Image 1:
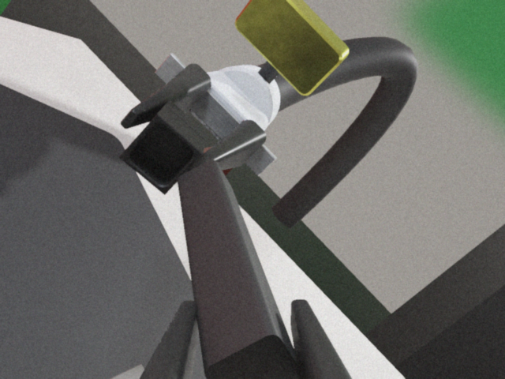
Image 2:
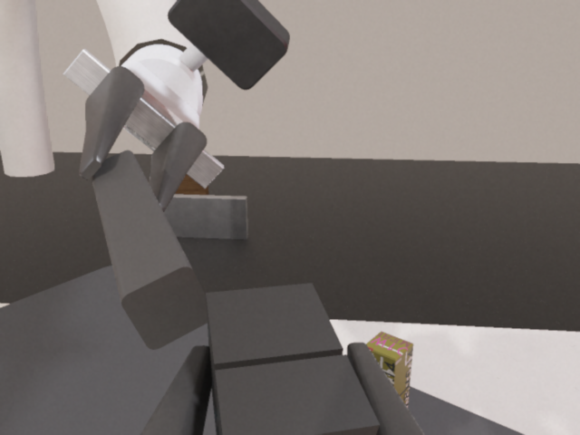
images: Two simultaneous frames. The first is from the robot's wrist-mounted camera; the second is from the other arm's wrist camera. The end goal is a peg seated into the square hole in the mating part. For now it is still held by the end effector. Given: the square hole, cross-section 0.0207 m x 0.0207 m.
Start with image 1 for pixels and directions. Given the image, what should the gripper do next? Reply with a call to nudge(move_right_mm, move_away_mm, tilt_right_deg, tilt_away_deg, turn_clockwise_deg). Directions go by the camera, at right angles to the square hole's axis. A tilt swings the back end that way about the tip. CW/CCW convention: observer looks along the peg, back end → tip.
nudge(-21.1, -4.4, -10, -4, -19)
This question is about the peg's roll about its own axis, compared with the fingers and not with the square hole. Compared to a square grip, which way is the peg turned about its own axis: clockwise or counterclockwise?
Counterclockwise
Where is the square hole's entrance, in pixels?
(161, 155)
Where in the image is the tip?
(205, 185)
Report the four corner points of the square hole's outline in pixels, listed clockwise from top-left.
(157, 120), (196, 154), (164, 189), (125, 157)
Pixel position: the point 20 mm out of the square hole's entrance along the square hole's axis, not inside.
(154, 168)
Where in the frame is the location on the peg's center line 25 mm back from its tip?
(212, 213)
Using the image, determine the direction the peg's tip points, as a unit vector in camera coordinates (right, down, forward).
[-0.20, -0.42, 0.88]
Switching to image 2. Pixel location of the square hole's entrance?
(260, 331)
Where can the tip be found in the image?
(169, 309)
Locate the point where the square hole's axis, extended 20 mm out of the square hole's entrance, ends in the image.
(248, 288)
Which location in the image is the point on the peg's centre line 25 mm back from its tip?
(152, 262)
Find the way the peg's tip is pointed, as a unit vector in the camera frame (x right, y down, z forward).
[0.39, 0.38, -0.84]
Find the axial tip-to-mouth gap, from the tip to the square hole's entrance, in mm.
6.7
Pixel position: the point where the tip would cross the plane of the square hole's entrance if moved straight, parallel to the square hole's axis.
(169, 324)
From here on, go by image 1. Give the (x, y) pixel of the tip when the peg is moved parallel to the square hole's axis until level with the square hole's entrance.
(205, 180)
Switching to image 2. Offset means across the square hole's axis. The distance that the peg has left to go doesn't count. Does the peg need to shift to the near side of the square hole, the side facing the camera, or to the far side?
far
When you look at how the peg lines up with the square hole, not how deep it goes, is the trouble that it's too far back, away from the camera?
No
